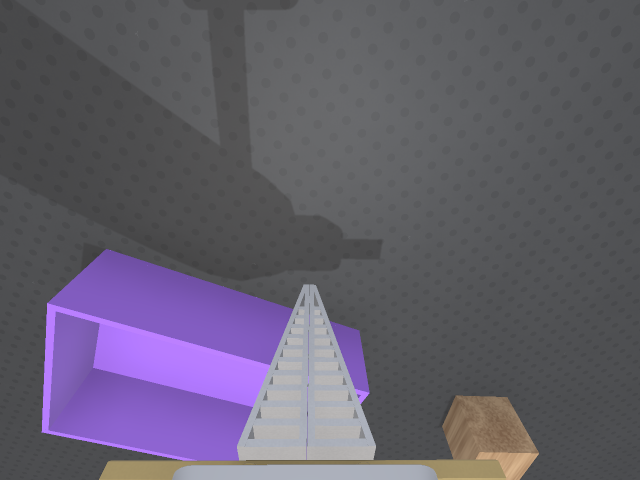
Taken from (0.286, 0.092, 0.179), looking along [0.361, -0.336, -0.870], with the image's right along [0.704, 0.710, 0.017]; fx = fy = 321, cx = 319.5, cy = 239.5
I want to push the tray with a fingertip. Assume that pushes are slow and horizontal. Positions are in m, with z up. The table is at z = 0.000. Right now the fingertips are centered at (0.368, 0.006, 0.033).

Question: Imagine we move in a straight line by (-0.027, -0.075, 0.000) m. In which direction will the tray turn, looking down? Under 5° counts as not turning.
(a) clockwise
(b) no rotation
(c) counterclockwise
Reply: c

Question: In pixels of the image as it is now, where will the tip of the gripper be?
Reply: (194, 337)

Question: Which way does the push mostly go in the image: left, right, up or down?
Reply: left
